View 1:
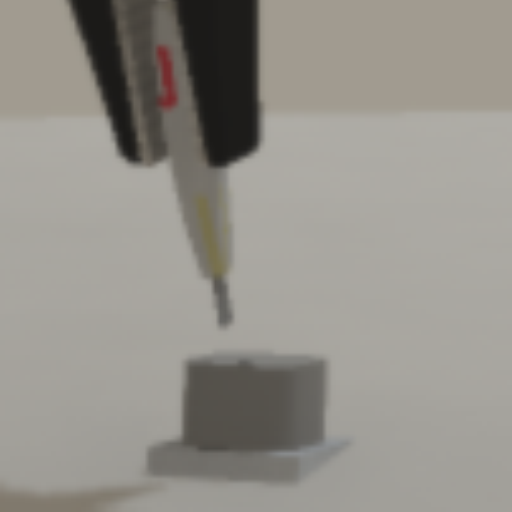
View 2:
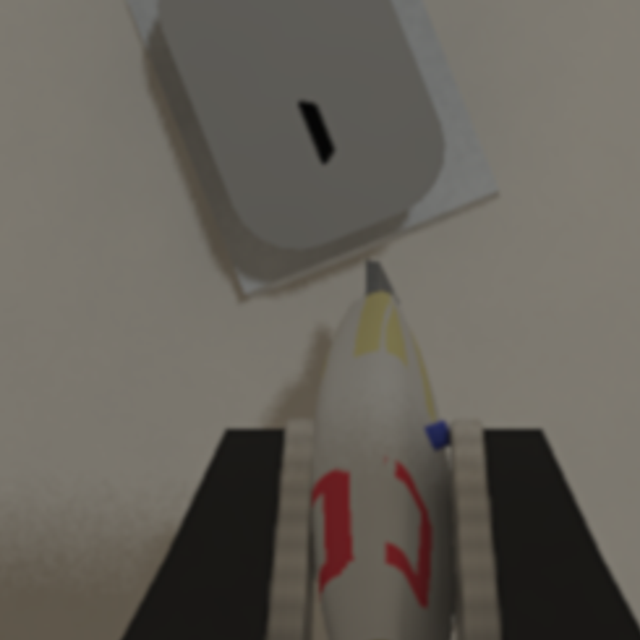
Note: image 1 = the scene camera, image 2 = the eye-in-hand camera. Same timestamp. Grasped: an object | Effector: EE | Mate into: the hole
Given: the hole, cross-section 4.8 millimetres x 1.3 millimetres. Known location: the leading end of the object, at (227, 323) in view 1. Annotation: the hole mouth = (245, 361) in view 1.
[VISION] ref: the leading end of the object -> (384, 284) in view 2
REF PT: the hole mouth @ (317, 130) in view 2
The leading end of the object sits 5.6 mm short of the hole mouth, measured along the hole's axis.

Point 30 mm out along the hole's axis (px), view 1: (254, 132)
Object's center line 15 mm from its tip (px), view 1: (207, 212)
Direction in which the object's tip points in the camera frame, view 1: [0.17, 0.94, 0.30]
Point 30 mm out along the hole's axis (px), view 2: (317, 169)
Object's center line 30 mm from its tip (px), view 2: (384, 535)
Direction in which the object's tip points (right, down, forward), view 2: [0.00, -0.28, 0.96]
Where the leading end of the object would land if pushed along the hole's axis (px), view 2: (381, 272)
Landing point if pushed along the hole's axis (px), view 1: (225, 366)
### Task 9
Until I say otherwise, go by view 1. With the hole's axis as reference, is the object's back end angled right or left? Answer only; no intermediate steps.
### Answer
Left
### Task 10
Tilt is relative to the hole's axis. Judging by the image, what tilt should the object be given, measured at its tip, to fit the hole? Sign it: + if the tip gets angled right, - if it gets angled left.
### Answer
-12°
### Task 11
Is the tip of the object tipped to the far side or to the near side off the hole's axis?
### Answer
Far side
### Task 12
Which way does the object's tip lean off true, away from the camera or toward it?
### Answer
Away
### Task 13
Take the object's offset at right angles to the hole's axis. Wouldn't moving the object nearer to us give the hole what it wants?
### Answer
No
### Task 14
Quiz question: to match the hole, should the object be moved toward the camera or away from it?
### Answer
Away from it
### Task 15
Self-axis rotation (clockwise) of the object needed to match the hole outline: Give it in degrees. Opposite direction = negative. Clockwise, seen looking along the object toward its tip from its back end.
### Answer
2
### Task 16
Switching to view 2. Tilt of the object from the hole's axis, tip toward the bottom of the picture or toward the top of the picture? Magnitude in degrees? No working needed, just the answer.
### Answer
Up, 17 degrees
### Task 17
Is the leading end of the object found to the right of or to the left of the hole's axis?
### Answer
Right
